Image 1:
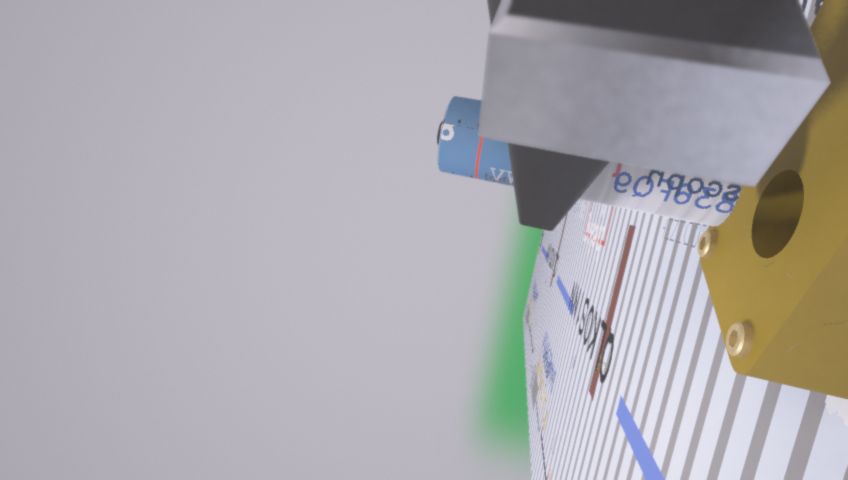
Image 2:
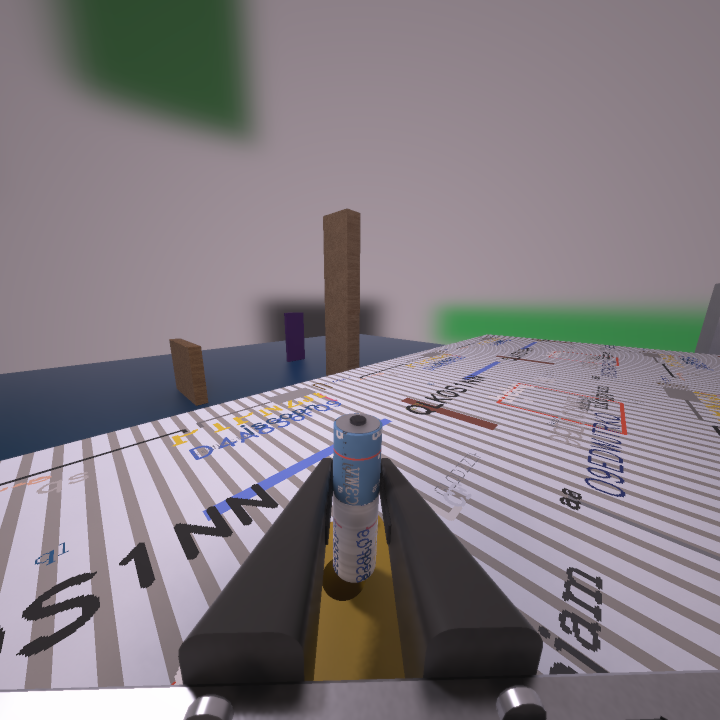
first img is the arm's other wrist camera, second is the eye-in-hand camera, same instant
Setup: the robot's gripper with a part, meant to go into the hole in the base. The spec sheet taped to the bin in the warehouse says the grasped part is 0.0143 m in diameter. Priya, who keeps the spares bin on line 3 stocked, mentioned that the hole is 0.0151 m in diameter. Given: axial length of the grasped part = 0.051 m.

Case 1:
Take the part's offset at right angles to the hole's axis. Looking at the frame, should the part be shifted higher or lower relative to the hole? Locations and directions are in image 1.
Lower

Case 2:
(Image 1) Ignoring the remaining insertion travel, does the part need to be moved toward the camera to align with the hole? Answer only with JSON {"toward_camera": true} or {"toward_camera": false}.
{"toward_camera": true}

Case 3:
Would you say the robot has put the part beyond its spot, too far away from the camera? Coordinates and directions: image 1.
Yes

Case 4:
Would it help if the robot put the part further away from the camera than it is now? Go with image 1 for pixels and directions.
No
